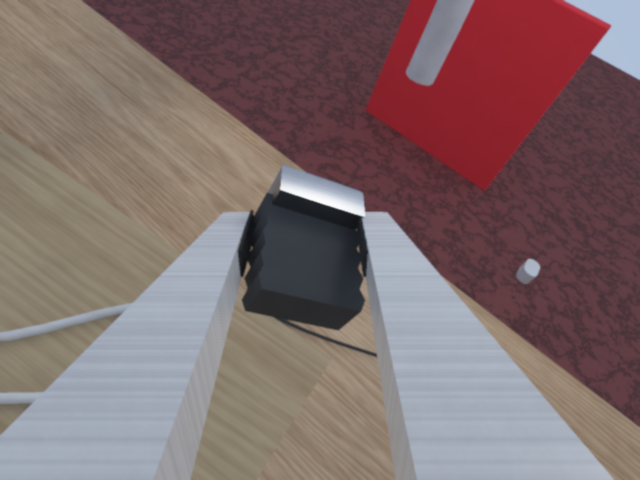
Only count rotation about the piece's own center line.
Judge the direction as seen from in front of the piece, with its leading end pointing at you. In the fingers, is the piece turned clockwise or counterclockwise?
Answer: counterclockwise
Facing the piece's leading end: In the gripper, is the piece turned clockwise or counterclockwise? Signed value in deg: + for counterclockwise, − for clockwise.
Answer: 25.7
